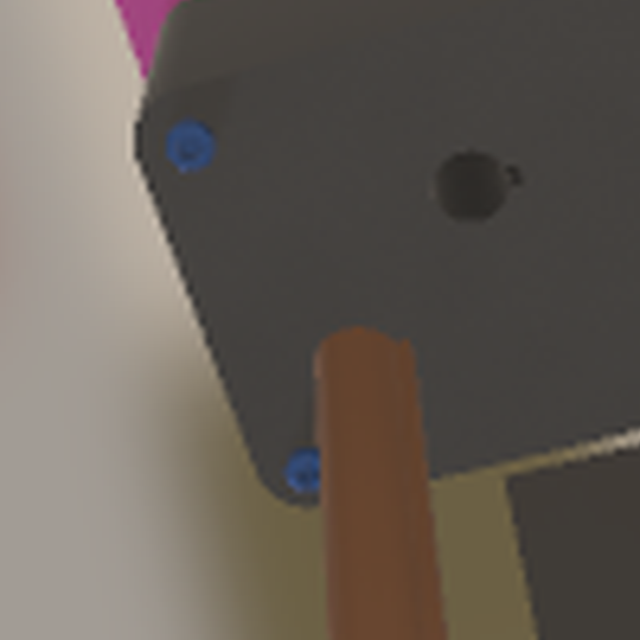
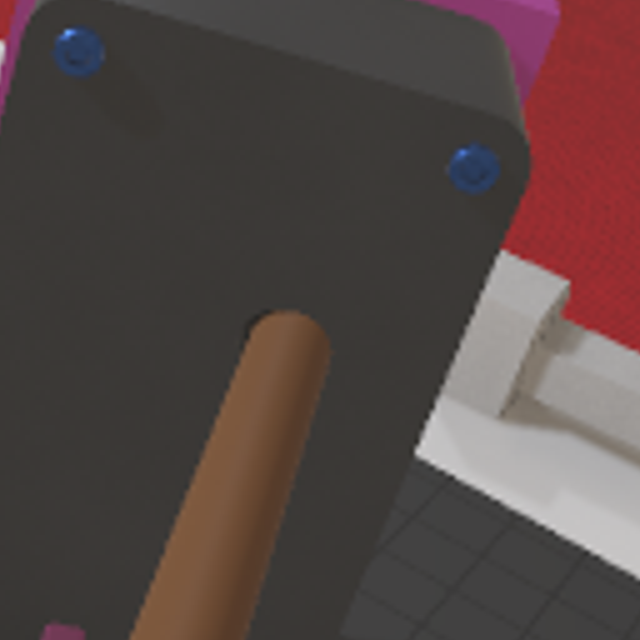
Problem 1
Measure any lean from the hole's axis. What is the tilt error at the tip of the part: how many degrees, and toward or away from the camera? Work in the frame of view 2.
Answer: 2° away from the camera
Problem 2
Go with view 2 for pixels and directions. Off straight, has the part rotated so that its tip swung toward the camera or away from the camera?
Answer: Away from the camera
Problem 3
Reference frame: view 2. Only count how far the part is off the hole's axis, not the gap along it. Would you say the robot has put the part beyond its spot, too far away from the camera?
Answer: No
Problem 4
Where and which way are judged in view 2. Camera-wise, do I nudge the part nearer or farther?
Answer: farther
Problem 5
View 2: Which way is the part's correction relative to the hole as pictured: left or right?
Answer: Left
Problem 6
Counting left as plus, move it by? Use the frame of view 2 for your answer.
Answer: 1.3 mm
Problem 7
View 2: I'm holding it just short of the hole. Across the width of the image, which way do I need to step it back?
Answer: To the left.
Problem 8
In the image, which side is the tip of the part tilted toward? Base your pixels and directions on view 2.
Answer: Right
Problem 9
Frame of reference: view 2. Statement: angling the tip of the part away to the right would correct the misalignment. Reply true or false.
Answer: false
